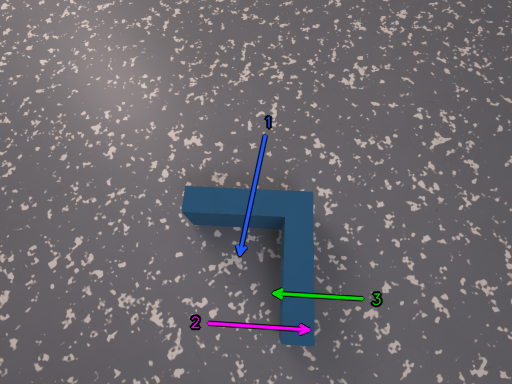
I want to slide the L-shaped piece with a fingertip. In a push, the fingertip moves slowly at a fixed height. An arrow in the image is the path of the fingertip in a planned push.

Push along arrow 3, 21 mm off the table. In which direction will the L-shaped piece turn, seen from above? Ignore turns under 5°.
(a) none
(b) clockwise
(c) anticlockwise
b
